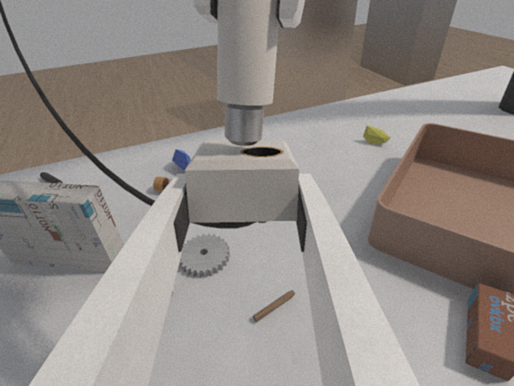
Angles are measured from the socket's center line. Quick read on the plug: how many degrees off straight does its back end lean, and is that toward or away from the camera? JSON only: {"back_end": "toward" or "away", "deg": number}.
{"back_end": "toward", "deg": 3}

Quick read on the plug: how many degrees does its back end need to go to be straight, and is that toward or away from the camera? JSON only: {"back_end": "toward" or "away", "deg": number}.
{"back_end": "away", "deg": 3}

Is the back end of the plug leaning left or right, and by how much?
Right, 4°

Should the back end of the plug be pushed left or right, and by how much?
Left, 4°

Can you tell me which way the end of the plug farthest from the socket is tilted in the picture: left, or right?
Right

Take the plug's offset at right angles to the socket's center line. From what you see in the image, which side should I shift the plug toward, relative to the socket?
The right

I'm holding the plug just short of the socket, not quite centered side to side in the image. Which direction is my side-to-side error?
Leftward.
